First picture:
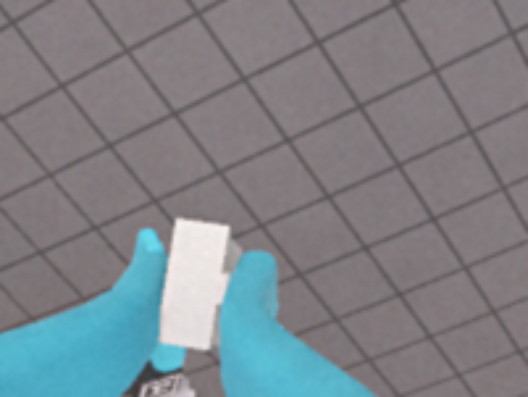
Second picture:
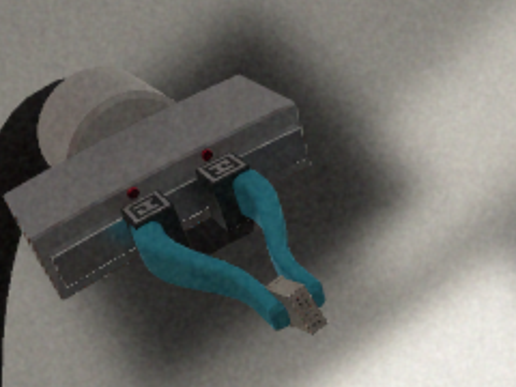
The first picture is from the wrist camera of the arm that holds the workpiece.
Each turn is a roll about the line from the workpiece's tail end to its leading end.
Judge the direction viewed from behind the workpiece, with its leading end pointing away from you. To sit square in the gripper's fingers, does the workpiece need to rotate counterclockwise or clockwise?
counterclockwise
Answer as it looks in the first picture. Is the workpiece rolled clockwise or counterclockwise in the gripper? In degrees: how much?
clockwise, 8°
